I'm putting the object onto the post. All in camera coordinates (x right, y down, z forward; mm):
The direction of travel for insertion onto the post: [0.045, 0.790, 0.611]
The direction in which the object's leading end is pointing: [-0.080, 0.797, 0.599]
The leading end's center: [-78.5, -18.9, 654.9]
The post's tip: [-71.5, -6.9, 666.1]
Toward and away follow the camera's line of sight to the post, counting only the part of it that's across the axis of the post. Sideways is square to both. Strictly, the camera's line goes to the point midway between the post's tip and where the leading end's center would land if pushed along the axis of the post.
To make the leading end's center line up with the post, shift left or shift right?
Right
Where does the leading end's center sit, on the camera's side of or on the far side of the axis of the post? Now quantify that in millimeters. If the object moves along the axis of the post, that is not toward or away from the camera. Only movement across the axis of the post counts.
0.4 mm to the camera's side
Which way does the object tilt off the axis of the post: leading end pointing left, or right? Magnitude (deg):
7.2° left
